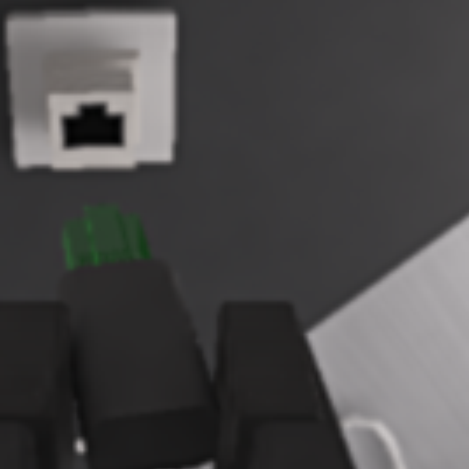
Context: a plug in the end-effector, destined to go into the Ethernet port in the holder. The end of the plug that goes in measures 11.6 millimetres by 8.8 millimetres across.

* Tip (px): x=101, y=233
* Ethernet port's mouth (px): x=93, y=130
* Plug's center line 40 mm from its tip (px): x=148, y=419
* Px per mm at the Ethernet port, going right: 5.0
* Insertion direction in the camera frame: [-0.06, -0.67, 0.74]
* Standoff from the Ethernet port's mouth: 42.3 mm
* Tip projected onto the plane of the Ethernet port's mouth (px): x=97, y=130
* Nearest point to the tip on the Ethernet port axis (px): x=95, y=233

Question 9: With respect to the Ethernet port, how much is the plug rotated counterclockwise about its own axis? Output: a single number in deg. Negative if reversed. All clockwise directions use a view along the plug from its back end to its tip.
0

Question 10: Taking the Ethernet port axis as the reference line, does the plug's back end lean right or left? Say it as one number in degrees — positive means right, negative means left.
7

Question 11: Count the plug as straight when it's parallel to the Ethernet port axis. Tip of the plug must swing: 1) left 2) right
2

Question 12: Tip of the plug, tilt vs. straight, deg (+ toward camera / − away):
6°

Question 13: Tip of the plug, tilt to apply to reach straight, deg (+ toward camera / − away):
-6°
